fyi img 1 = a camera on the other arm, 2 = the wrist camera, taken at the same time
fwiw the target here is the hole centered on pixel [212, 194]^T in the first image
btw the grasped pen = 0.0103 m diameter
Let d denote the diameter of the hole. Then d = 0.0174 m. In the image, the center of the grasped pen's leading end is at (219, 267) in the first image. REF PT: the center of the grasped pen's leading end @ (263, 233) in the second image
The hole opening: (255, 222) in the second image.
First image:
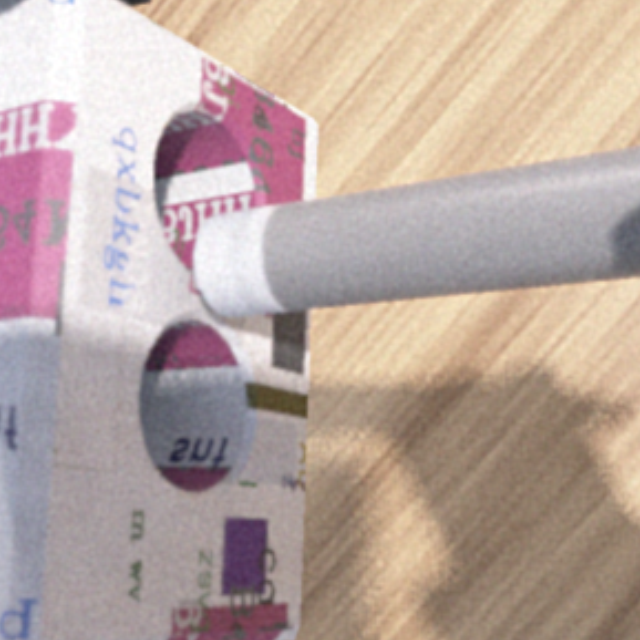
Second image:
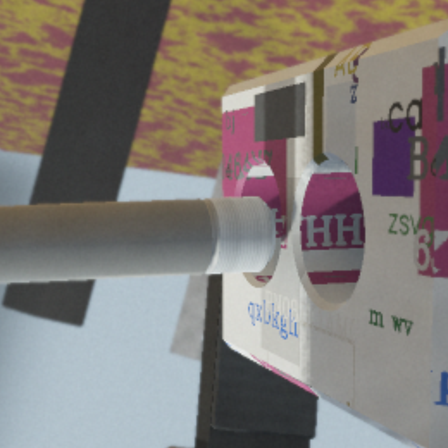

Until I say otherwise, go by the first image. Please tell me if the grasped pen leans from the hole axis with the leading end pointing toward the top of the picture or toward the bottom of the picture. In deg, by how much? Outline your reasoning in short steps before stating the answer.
Leading end at (219, 267)
30 mm back along its center line: (500, 230)
If it were straight, that would be at (500, 230)
The difference has a component of 0.0 px toward the bottom of the picture
At about 11.84 px/mm, that's 0.0 / 11.84 = 0.0 mm
Its rear end leans asin(0.0 / 30) = 0° that way
Answer: 0 degrees

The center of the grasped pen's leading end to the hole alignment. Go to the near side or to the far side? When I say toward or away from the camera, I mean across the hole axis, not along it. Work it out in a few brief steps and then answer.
The first image: leading end at (219, 267), hole at (212, 194)
The second image: leading end at (263, 233), hole at (255, 222)
Let g be the gap along the axis, d the offset away from the first image's camera, and s the offset downward in the first image
s ≈ 7.4 mm
In the first image it looks -0.7 mm out along the axis: 0.8 g + 0.6 d - 0.02 s = -0.7
In the second image it looks 1.5 mm across the axis (down is positive): -0.96 d - 0.27 s = 1.5
Solving: g = 2.0 mm, d = -3.6 mm
Answer: far side
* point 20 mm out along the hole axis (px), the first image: (383, 163)
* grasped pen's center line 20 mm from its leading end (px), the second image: (118, 239)
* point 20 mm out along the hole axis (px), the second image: (120, 228)
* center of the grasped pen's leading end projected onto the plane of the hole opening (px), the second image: (278, 233)
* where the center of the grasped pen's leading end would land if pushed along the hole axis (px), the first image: (202, 269)

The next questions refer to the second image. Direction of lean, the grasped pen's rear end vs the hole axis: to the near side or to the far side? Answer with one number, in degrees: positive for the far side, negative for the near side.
0
